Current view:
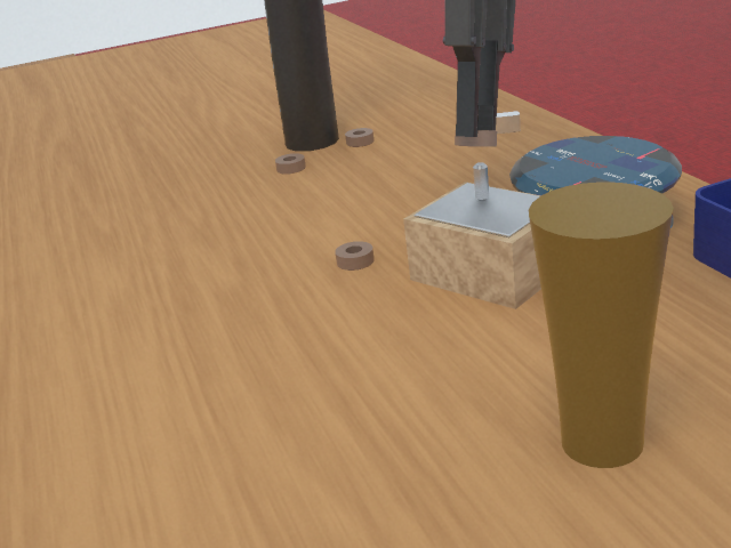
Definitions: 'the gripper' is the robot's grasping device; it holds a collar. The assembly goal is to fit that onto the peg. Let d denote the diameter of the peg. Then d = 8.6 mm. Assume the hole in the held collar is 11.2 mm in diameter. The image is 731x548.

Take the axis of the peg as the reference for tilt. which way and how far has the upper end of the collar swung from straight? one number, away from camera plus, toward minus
+17°
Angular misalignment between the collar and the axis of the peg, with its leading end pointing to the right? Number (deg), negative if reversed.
-7
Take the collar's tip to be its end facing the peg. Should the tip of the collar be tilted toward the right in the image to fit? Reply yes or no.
yes
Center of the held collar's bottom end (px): (475,145)
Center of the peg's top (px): (479,164)
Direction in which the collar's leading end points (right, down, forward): [-0.03, 0.98, 0.18]
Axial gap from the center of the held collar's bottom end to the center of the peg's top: 11.5 mm
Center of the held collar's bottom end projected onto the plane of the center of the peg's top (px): (476,164)
